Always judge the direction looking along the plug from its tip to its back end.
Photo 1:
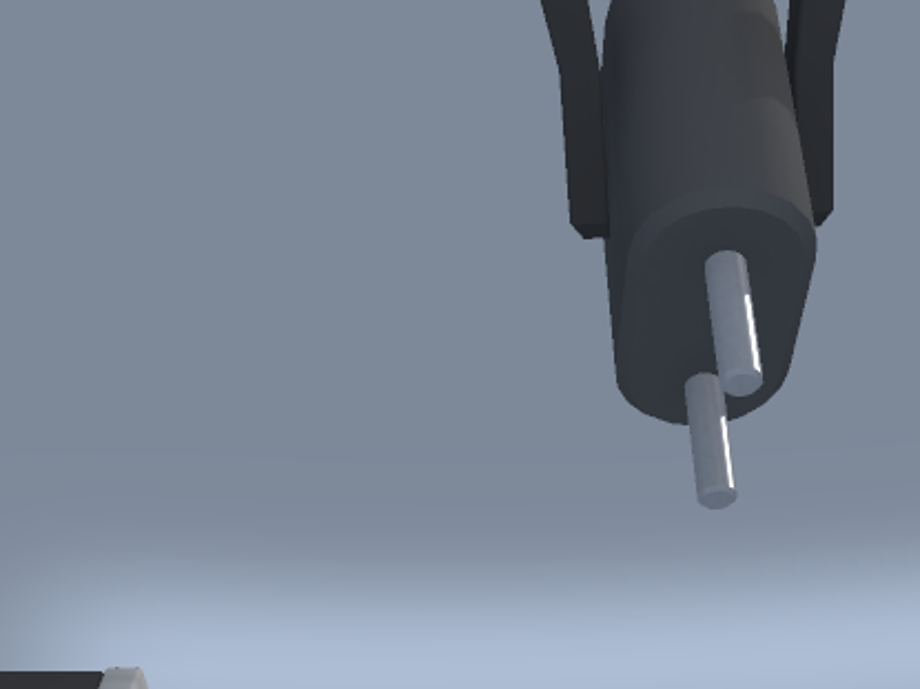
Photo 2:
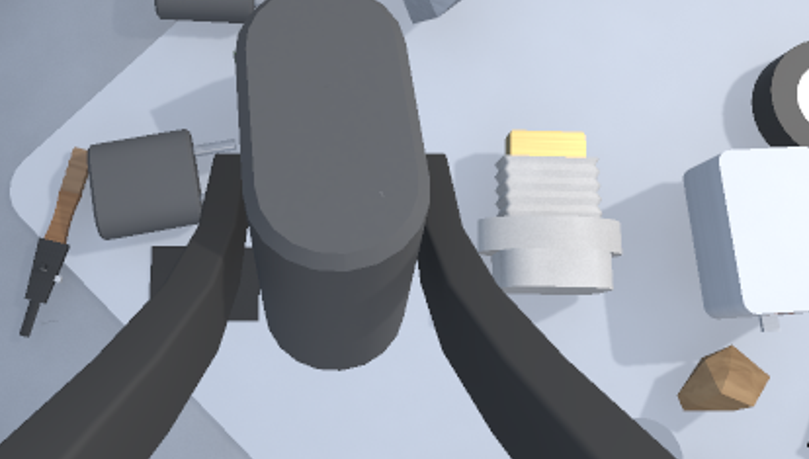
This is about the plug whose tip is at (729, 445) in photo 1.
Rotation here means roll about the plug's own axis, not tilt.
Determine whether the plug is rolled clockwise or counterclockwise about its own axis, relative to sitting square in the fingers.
Clockwise
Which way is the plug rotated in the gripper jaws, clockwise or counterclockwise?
Clockwise
